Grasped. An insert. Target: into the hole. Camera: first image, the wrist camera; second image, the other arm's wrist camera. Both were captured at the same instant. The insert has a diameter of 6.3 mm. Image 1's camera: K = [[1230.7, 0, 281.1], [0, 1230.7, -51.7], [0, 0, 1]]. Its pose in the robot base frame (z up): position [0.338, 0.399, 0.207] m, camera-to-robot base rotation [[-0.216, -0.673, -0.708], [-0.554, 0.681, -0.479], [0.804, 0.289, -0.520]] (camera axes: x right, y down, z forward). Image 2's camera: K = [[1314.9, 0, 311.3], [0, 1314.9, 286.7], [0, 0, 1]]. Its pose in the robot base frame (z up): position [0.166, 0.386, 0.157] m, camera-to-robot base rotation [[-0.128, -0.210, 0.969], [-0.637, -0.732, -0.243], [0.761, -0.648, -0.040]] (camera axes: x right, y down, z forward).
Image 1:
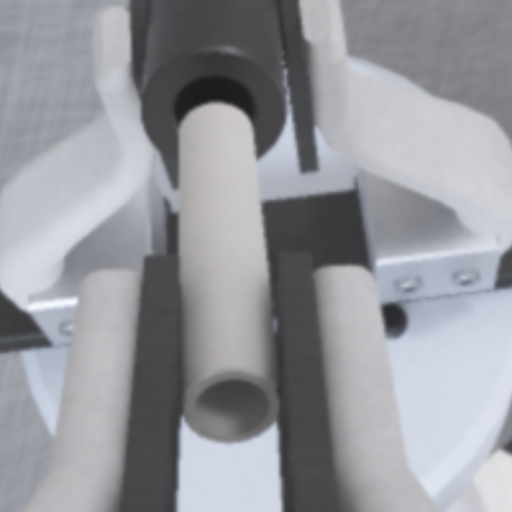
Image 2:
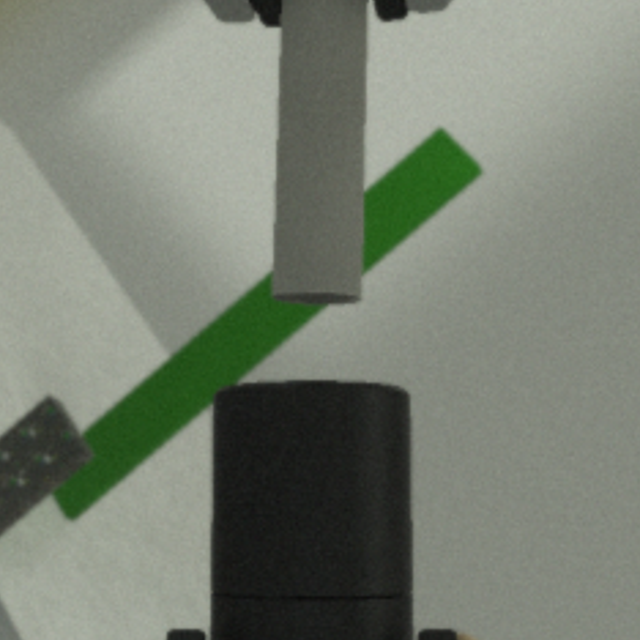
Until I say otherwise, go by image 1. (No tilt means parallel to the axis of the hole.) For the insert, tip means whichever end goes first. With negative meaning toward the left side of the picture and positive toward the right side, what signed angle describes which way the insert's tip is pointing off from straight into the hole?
-2°

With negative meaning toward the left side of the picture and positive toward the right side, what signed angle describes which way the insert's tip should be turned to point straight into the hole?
+2°
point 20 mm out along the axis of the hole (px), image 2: (311,105)
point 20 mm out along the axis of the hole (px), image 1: (214,250)
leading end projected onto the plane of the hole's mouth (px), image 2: (316,392)
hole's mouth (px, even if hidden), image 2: (311,389)
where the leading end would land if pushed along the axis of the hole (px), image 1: (215,96)
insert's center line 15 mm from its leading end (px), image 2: (322,90)

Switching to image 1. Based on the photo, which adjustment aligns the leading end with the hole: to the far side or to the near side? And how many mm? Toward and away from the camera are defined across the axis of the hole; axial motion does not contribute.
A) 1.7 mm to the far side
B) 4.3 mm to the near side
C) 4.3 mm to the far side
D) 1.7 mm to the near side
A

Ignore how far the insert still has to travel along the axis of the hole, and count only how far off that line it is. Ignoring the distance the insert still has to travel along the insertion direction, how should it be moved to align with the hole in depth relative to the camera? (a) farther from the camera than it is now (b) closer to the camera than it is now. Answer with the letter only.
a
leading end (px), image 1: (215,135)
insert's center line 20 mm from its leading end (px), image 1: (225,292)
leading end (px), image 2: (316,298)
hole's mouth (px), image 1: (214,113)
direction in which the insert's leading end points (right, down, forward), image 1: [-0.08, -0.41, 0.91]
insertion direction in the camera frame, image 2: [0.00, 0.99, -0.17]
